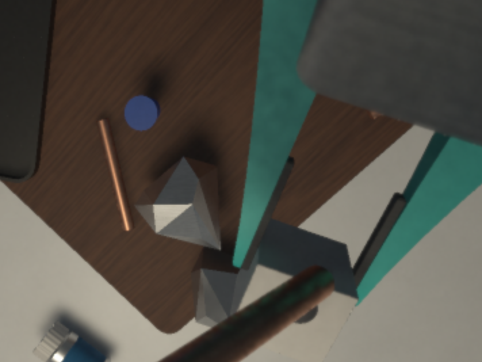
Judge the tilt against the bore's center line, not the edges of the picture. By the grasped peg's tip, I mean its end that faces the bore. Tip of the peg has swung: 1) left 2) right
2
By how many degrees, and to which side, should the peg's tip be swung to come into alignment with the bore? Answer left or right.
28 degrees, left
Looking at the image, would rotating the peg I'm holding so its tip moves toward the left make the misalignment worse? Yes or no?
No
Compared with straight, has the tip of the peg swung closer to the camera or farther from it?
farther
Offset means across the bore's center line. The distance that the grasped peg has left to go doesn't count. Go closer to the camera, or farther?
Farther.
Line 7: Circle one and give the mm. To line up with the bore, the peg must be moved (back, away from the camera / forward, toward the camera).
Back, away from the camera, 9.4 mm
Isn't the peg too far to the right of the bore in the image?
Yes
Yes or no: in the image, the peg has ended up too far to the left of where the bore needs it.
No
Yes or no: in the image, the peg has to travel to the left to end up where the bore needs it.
Yes
